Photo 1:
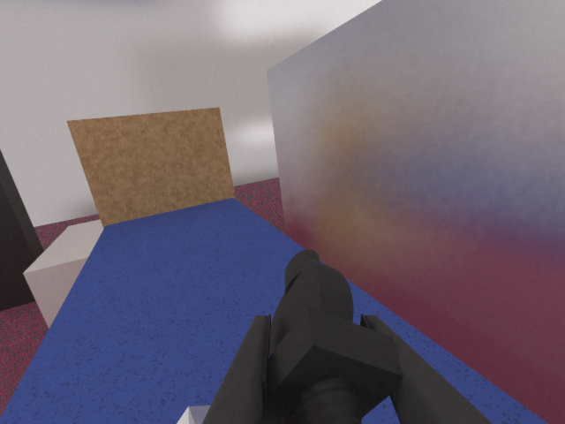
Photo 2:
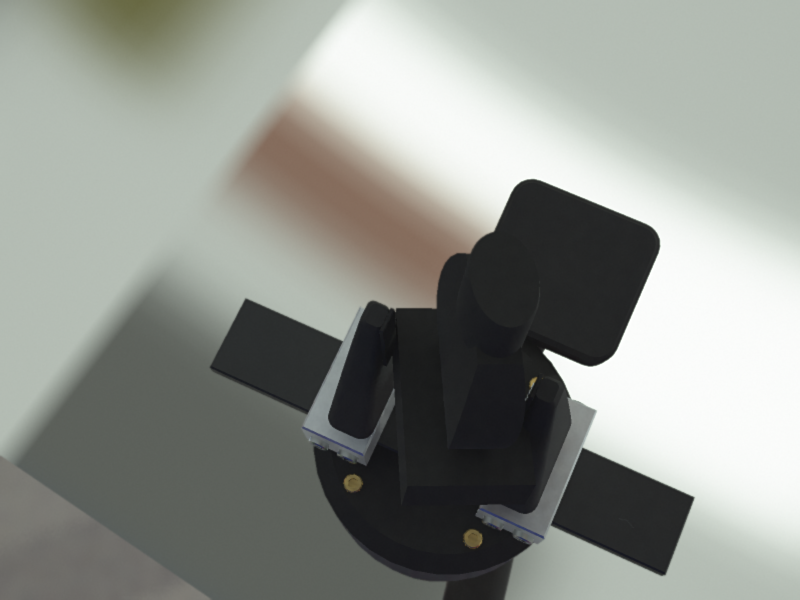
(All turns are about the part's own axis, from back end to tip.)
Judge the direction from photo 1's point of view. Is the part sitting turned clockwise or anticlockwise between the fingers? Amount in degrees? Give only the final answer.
27.1° clockwise

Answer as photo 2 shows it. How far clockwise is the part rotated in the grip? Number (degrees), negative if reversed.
-27.1

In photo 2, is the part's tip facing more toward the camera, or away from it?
toward

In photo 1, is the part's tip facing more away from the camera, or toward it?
away

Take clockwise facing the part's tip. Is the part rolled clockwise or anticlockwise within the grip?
anticlockwise
